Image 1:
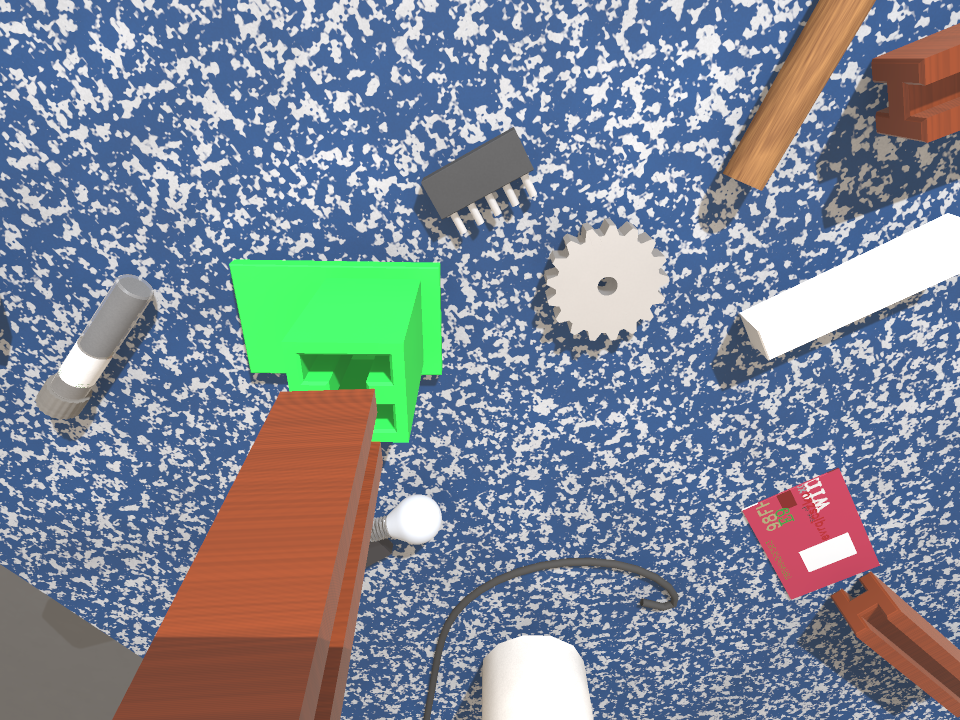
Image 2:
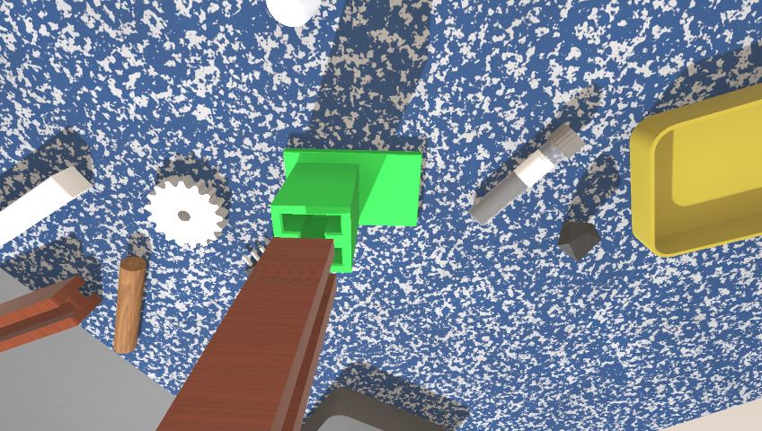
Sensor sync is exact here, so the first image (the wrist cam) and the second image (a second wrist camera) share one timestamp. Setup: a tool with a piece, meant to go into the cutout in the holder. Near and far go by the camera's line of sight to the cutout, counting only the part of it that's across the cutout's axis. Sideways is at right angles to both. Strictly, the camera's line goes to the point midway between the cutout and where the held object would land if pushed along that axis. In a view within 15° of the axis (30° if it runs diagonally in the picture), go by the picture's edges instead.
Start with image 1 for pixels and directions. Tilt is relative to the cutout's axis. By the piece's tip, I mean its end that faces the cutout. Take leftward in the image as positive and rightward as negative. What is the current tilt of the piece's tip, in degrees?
2°
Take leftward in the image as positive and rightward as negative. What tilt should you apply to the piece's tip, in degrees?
-2°
